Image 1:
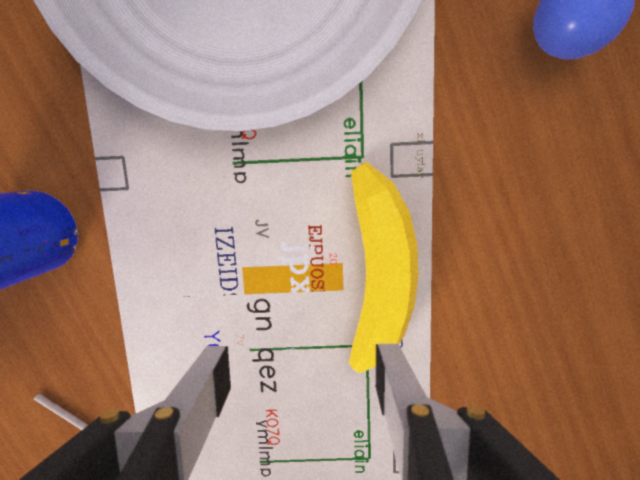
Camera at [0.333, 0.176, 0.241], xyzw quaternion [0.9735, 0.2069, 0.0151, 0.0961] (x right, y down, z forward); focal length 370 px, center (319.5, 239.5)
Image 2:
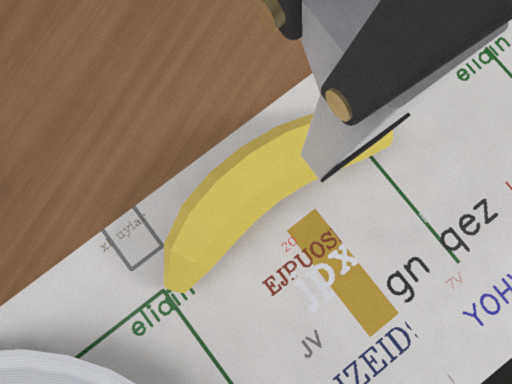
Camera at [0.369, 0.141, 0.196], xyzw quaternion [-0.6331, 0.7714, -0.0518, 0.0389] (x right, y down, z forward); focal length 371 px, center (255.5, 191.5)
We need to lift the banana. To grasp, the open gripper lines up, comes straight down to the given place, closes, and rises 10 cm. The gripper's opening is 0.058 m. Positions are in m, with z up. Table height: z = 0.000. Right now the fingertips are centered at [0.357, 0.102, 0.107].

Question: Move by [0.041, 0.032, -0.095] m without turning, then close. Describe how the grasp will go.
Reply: It's held firmly, and lifts cleanly.
